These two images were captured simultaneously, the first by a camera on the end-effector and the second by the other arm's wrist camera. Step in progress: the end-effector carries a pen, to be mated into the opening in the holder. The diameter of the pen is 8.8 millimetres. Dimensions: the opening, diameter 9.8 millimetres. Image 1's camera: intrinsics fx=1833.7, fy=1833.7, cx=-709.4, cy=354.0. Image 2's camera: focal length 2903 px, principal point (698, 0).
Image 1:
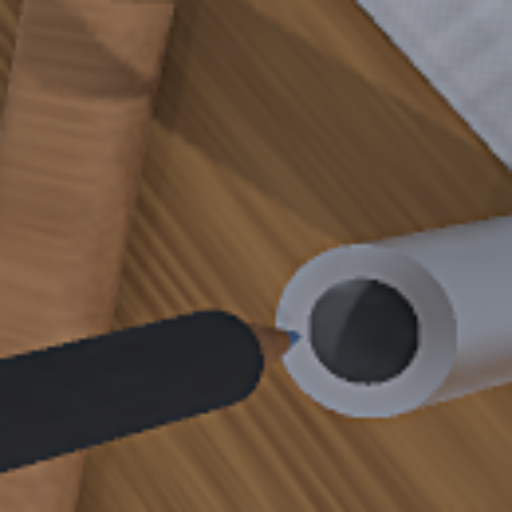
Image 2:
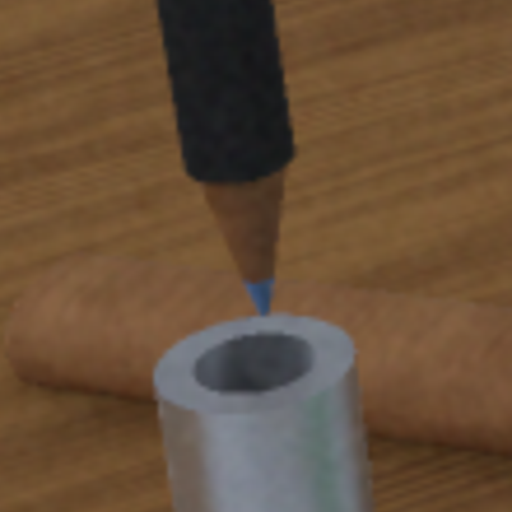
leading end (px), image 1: (295, 336)
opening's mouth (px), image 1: (362, 331)
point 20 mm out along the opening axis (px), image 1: (242, 360)
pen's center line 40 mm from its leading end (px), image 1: (34, 406)
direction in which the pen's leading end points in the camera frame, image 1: [0.83, -0.15, 0.54]
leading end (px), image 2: (264, 312)
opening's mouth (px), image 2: (254, 363)
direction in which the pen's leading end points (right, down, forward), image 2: [0.08, 0.92, 0.38]
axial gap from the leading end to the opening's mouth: 2 mm
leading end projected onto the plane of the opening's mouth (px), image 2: (266, 331)
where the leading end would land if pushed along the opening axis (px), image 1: (305, 334)

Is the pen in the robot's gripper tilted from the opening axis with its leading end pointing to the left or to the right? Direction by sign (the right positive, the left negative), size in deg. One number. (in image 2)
1

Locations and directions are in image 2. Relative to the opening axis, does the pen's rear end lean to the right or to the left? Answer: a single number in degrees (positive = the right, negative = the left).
-1

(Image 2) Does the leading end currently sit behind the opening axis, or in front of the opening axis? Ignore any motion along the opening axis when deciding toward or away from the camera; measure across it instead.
behind

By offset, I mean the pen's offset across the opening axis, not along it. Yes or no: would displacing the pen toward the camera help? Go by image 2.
Yes
